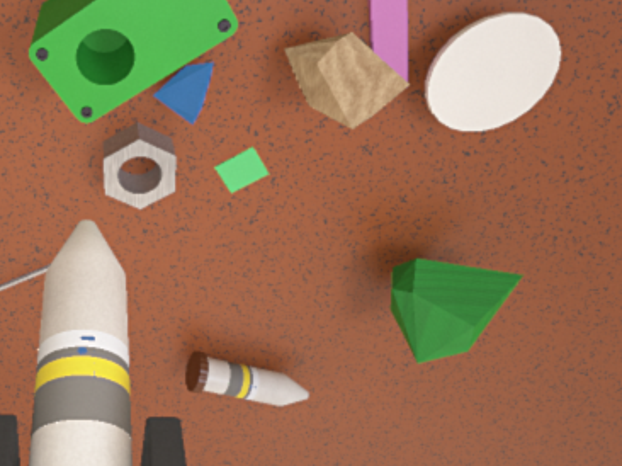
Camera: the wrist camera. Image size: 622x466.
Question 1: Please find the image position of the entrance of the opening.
(105, 57)
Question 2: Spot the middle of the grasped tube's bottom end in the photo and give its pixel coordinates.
(86, 226)
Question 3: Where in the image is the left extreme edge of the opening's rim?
(75, 58)
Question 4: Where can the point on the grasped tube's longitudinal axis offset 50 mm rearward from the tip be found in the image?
(82, 378)
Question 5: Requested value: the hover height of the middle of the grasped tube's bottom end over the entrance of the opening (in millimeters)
89.1 mm
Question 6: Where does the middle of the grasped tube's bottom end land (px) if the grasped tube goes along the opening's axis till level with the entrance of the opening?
(89, 101)
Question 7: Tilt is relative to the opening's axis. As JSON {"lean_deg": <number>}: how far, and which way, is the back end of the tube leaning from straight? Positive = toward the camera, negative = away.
{"lean_deg": -10}
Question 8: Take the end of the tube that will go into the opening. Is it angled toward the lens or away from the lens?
Toward the lens
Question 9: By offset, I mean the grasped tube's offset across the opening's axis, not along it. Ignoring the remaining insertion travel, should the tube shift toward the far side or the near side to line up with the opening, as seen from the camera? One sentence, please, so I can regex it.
It should shift toward the near side.
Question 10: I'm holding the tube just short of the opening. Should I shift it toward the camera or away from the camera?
I should shift it toward the camera.
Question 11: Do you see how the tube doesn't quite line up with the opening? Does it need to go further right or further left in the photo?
It needs to go further right.
